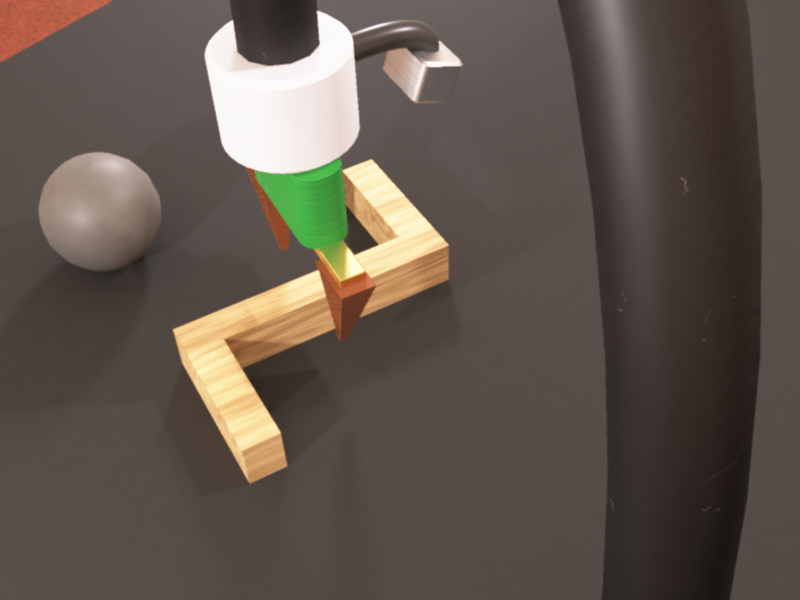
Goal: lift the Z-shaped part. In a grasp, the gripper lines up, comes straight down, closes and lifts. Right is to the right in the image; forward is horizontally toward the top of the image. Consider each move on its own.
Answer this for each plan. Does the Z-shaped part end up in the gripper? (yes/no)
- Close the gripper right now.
yes
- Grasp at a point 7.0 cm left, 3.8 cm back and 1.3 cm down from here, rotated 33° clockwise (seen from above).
no
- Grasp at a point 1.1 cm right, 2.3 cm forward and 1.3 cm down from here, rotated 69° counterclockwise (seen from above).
no
